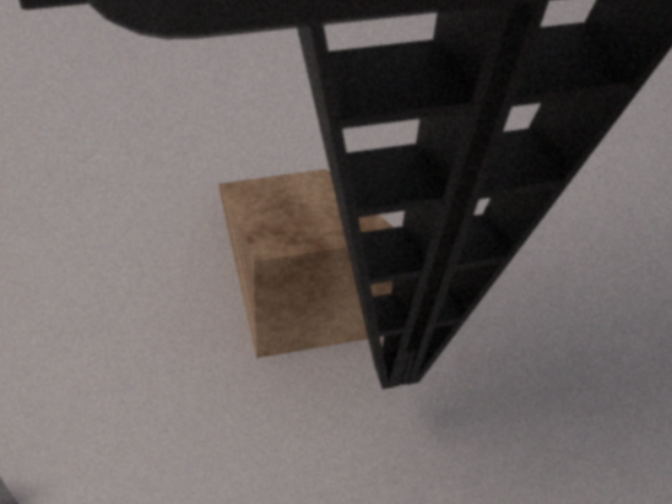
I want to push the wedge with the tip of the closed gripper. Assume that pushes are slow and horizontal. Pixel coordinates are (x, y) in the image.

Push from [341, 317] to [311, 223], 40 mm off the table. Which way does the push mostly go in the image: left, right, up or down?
up

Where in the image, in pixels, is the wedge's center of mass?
[303, 250]

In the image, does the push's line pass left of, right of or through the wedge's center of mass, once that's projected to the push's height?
Through it

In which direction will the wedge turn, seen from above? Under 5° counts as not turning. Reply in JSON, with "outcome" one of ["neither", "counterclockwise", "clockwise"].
{"outcome": "neither"}
